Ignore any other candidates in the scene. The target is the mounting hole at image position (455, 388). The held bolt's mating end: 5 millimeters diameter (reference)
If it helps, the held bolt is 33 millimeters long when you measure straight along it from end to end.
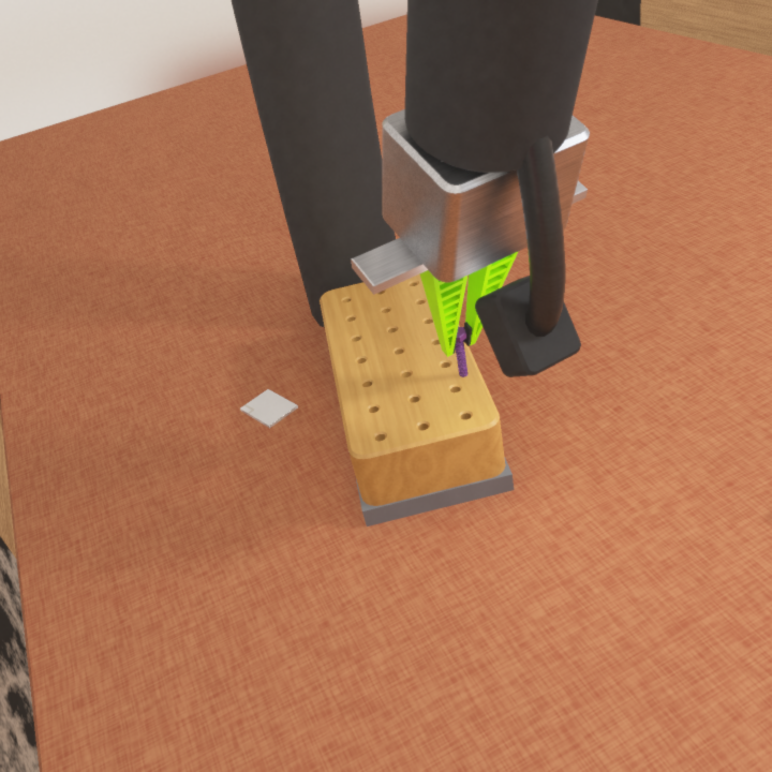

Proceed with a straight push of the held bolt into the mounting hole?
Not yet. Tilt the held bolt's back end 11° further from the camera, pivoting on its tip. Move the held bolt 5.7 mm to the left and 10.6 mm nearer to the camera. Then guide it straight in.
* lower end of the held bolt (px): x=463, y=374
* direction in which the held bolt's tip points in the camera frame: [0.16, 0.65, 0.74]
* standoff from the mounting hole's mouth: 0.6 mm
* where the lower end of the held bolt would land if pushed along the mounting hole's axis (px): x=463, y=375
